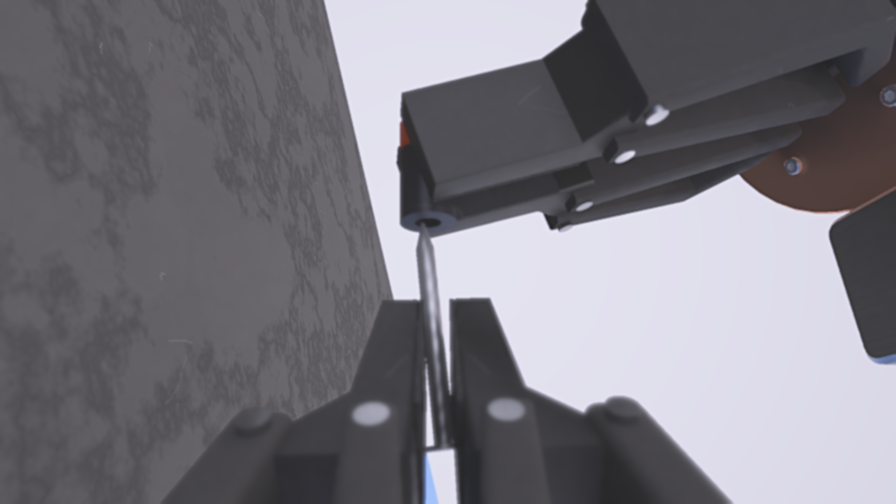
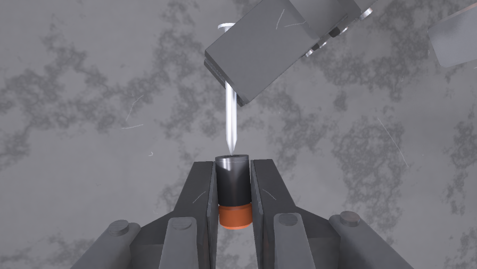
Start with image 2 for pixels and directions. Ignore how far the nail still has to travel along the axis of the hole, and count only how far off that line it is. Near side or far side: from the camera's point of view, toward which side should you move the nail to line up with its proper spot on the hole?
Near side
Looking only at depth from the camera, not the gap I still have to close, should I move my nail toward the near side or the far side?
Toward the near side.
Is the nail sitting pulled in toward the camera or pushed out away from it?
Pushed out away from the camera, 1 mm.
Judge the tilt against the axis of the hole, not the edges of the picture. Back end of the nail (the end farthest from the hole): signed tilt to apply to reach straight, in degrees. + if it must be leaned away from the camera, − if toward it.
4°
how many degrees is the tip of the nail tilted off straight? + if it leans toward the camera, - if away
-4°
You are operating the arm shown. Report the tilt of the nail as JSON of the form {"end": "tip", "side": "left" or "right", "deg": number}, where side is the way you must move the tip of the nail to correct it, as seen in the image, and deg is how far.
{"end": "tip", "side": "right", "deg": 3}
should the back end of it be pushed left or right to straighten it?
left
